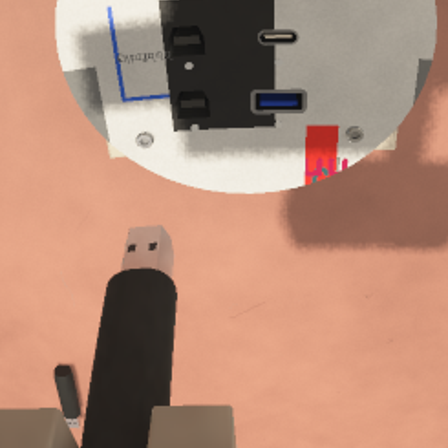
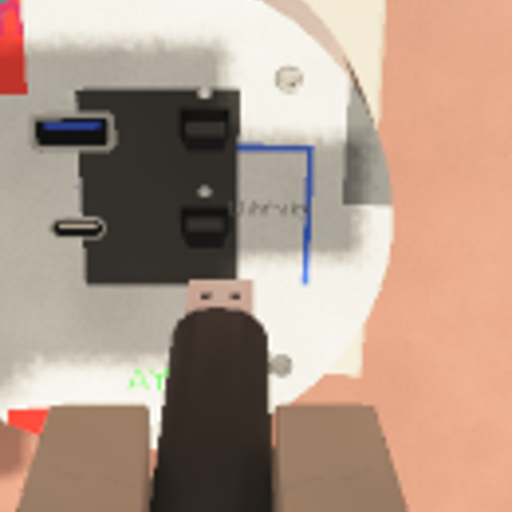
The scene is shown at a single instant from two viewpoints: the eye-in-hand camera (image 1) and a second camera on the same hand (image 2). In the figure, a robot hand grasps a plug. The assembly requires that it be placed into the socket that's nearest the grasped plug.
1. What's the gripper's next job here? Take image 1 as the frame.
Swing the plug's tail end 3° left and 4° to the near side, pivoting on its tip. Move the plug 3 mm right. Then slide it straight in.
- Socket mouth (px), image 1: [192, 104]
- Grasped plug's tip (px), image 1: [149, 241]
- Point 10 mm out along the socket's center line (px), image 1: [189, 120]
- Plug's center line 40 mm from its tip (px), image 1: [125, 443]
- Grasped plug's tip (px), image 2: [221, 305]
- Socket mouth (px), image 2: [204, 130]
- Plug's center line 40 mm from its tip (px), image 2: [213, 473]
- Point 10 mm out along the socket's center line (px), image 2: [204, 151]
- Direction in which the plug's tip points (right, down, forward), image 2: [0.03, -0.56, 0.83]
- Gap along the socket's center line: 62 mm
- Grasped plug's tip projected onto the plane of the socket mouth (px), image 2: [219, 134]
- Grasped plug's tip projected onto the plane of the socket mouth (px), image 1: [183, 103]
